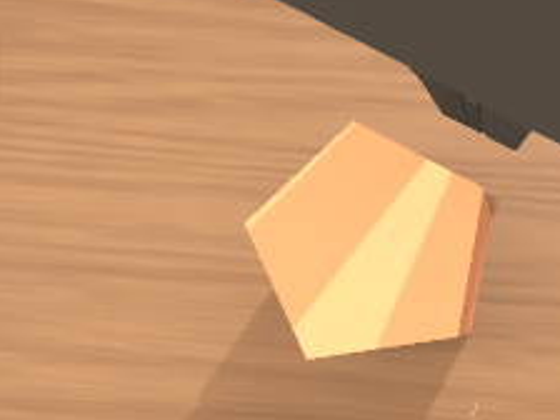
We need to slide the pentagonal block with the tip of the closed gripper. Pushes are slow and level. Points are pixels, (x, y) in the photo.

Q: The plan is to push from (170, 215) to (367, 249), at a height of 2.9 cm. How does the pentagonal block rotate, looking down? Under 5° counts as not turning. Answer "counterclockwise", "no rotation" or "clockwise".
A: no rotation

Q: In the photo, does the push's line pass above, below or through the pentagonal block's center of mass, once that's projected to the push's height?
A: Through it

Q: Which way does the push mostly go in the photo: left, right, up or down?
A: right
